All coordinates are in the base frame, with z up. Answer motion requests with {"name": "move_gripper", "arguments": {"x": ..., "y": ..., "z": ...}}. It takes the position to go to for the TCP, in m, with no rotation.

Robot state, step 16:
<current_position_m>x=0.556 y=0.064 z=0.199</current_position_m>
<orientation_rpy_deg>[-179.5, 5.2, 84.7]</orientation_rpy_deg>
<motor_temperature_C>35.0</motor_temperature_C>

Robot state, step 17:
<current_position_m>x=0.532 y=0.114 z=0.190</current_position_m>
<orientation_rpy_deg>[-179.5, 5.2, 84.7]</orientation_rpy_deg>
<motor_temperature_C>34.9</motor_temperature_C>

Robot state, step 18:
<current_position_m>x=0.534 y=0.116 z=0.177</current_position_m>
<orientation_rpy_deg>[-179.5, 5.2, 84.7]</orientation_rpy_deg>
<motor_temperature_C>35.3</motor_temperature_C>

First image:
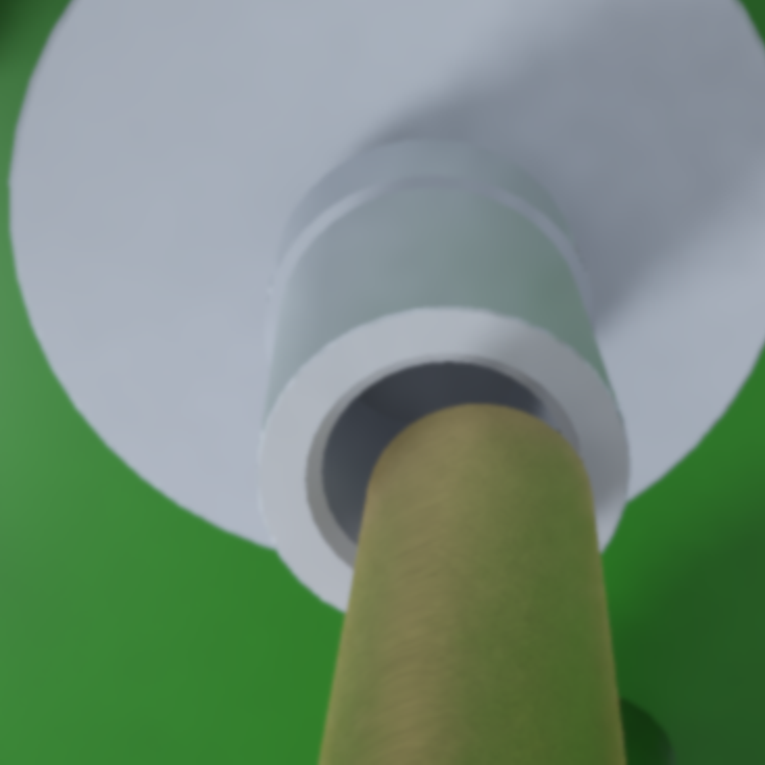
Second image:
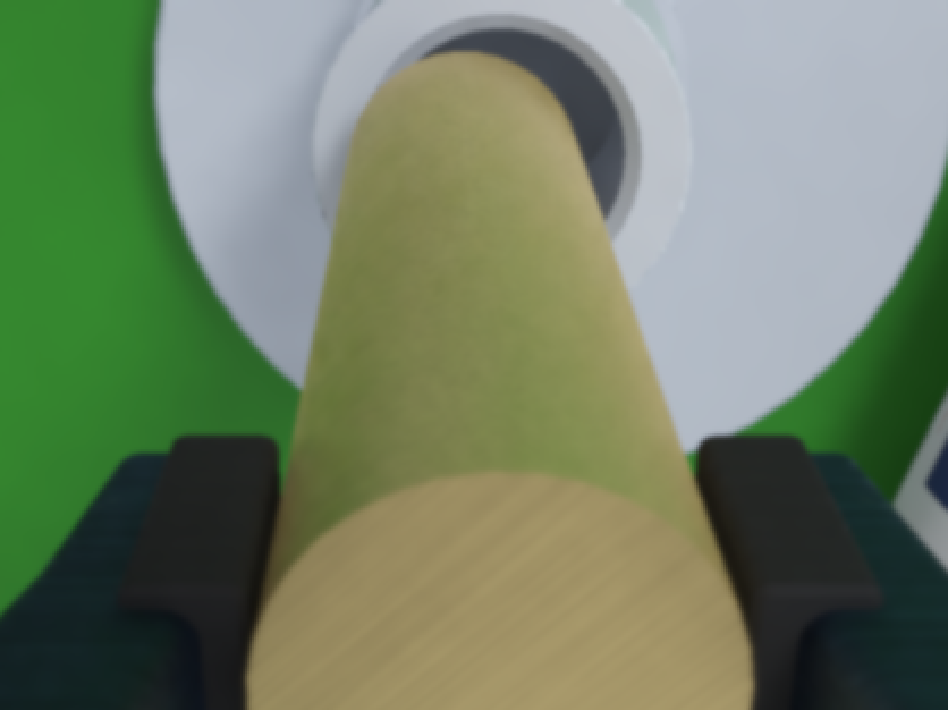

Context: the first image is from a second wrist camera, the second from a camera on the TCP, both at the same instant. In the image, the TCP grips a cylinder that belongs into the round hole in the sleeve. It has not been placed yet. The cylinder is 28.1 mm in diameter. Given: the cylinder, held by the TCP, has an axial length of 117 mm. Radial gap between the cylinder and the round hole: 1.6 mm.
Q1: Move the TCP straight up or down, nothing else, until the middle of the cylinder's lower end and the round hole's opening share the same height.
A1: {"name": "move_gripper", "arguments": {"x": 0.534, "y": 0.116, "z": 0.172}}

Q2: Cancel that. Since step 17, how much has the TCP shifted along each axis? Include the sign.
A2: x=0.002 y=0.002 z=-0.013

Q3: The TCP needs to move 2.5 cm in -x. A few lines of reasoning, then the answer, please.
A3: Now at x=0.534 y=0.116 z=0.177
Move by x=-0.025 y=0.000 z=0.000
x: 0.534 - 0.025 = 0.509
y: 0.116 + 0.000 = 0.116
z: 0.177 + 0.000 = 0.177
=> {"name": "move_gripper", "arguments": {"x": 0.509, "y": 0.116, "z": 0.177}}
